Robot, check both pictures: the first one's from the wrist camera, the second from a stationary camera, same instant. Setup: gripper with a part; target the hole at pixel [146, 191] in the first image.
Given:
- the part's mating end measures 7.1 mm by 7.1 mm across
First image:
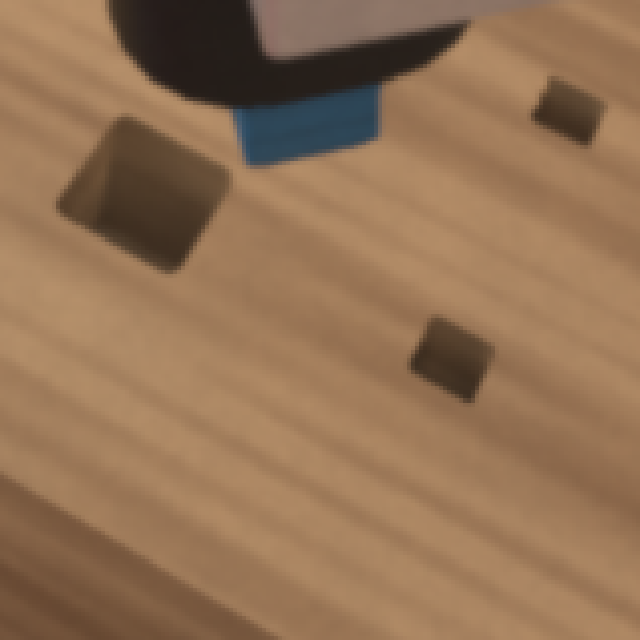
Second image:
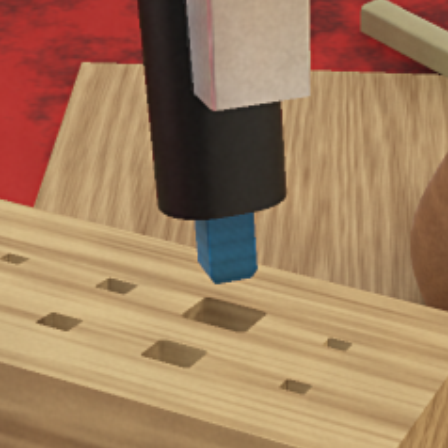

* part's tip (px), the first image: (298, 110)
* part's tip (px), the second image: (228, 274)
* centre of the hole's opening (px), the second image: (174, 353)
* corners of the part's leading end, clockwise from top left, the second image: (203, 270), (241, 263), (253, 277), (215, 284)
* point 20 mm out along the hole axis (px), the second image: (189, 228)
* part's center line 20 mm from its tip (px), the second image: (217, 142)
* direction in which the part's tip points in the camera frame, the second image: [0.05, 0.92, 0.40]
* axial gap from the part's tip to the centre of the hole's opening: 15.1 mm
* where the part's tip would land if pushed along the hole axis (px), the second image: (216, 368)
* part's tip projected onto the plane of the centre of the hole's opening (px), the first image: (248, 271)

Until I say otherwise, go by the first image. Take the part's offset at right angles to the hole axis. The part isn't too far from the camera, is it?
No, it isn't.

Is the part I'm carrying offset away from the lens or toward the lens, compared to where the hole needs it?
It's offset toward the lens.
